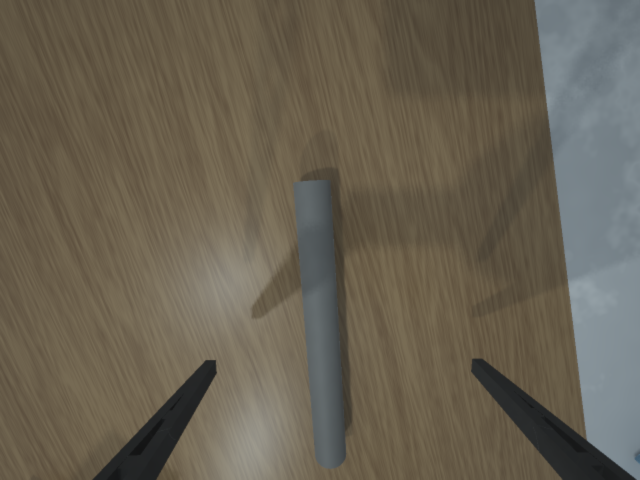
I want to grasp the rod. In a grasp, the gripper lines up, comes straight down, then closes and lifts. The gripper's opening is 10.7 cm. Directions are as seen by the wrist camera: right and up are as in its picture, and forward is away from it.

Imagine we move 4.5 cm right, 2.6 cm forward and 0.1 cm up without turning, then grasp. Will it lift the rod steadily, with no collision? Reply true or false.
false

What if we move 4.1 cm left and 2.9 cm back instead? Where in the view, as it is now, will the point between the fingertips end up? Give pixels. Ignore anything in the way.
(219, 410)

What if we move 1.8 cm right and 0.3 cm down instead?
(387, 373)
